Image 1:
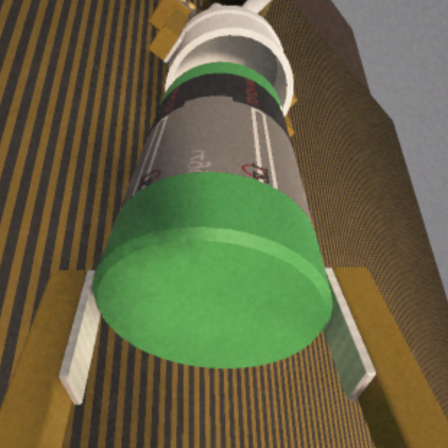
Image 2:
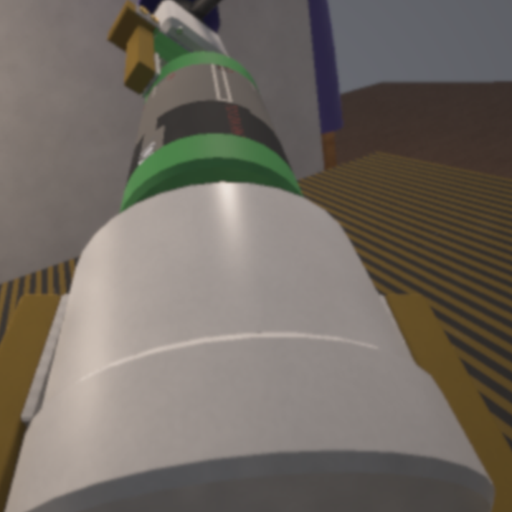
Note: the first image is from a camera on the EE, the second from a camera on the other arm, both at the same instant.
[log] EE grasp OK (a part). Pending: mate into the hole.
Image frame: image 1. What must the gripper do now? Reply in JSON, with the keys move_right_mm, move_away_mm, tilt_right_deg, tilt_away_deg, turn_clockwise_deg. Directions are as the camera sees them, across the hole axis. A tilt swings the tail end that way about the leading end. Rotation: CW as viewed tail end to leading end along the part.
{"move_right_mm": 6.0, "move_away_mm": -3.0, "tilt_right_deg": 3, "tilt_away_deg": 0, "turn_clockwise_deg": 0}
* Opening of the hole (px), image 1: (228, 96)
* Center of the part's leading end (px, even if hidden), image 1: (219, 121)
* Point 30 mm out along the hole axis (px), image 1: (231, 120)
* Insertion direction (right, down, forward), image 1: [0.05, -0.61, 0.79]
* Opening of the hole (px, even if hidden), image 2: (215, 294)
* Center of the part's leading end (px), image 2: (214, 245)
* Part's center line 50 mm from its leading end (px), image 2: (207, 165)
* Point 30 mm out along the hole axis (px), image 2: (206, 219)
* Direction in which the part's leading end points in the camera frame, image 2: [0.02, 0.58, -0.81]
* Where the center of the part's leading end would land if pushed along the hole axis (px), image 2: (223, 308)
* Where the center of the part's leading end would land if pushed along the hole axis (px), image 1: (218, 102)
